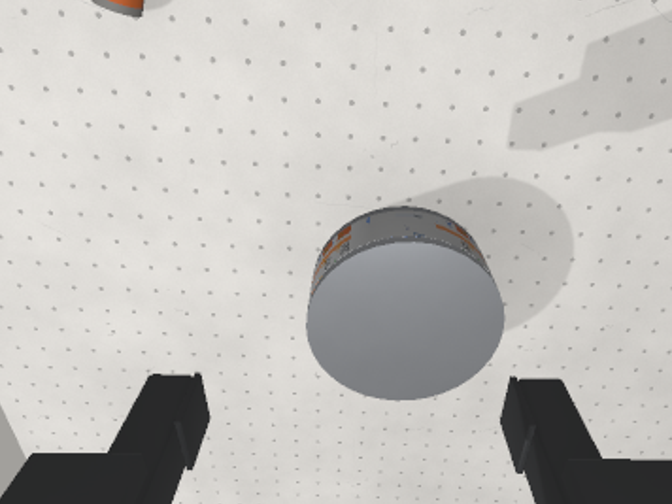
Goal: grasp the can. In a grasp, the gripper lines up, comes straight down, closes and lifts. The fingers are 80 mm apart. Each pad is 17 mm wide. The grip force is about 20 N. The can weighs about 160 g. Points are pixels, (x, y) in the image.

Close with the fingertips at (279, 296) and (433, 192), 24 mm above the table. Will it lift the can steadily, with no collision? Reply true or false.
false
